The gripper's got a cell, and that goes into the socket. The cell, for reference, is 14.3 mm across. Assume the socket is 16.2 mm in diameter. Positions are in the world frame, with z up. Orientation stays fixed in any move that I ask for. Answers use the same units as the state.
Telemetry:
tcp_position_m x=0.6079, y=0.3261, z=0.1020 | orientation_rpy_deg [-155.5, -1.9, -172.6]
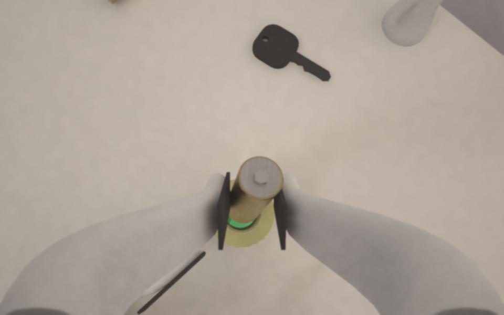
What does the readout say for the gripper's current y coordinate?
0.3261
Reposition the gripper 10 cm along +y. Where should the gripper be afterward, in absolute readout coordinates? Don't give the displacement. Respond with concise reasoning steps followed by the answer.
Now at x=0.6079, y=0.3261, z=0.1020
Move by x=0.0000, y=0.1000, z=0.0000
x: 0.6079 + 0.0000 = 0.6079
y: 0.3261 + 0.1000 = 0.4261
z: 0.1020 + 0.0000 = 0.1020
Answer: x=0.6079, y=0.4261, z=0.1020
